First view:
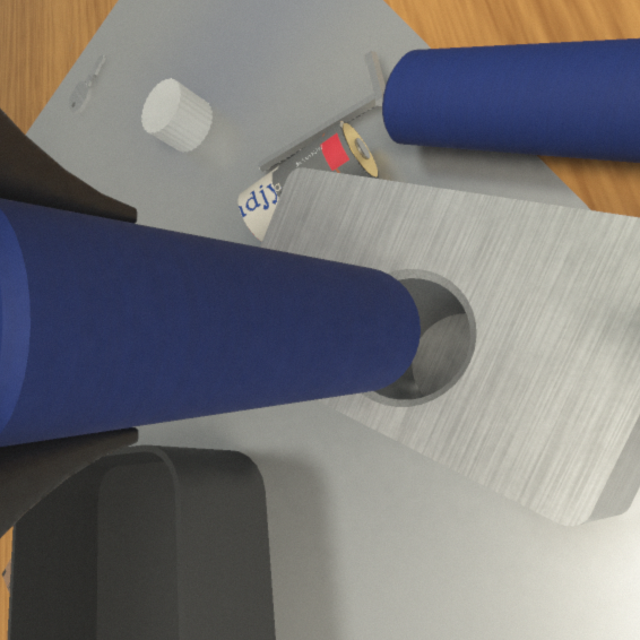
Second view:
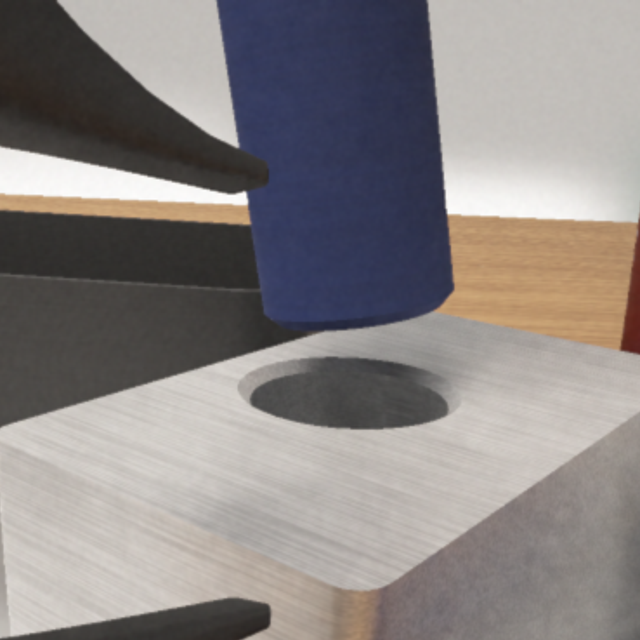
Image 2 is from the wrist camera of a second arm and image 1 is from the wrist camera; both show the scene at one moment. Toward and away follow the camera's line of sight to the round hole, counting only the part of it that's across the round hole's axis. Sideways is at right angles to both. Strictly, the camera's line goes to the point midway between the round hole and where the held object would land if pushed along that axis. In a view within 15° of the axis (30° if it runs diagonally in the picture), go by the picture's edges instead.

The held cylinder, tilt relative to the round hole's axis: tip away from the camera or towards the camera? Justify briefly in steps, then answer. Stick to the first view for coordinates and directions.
Tip at (361, 330)
50 mm back along its center line: (235, 327)
If it were straight, that would be at (236, 280)
The difference has a component of 14.6 px towards the camera
At about 4.0 px/mm, that's 14.6 / 4.0 = 3.6 mm
Its back end leans asin(3.6 / 50) = 4° that way, so its tip points away from the camera
=> Away
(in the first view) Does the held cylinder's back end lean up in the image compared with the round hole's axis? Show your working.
Tip at (361, 330)
50 mm back along its center line: (235, 327)
If it were straight, that would be at (236, 280)
The difference has a component of 43.5 px down in the image
At about 5.32 px/mm, that's 43.5 / 5.32 = 8.2 mm
Its back end leans asin(8.2 / 50) = 9° that way, so its tip points up in the image
=> No
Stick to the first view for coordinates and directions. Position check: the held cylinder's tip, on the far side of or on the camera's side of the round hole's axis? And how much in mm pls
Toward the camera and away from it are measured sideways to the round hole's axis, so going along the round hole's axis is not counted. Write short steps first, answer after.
The first view: tip at (361, 330), round hole at (401, 336)
The second view: tip at (360, 311), round hole at (349, 389)
Let g be the gap along the axis, d the offset away from the first view's camera, and s the offset downward in the first view
s ≈ 2.2 mm
In the first view it looks 9.1 mm out along the axis: 0.43 g + 0.9 d - 0.01 s = 9.1
In the second view it looks 12.7 mm out along the axis: 0.95 g + 0.25 d + 0.19 s = 12.7
Solving: g = 11.7 mm, d = 4.5 mm
=> Far side, 4.5 mm
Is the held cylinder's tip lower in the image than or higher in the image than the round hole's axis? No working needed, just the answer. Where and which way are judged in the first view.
Lower
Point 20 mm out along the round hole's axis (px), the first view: (364, 321)
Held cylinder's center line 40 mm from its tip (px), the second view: (328, 49)
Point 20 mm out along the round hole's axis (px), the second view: (356, 266)
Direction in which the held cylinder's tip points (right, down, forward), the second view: [0.13, 0.95, 0.29]
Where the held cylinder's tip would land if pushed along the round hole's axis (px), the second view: (356, 380)
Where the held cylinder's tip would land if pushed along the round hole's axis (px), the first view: (382, 338)
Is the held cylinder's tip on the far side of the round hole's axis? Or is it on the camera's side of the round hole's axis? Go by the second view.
Far side
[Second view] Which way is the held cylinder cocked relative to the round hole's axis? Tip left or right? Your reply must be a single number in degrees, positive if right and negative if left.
10
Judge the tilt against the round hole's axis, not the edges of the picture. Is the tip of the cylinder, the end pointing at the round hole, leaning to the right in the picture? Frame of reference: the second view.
Yes
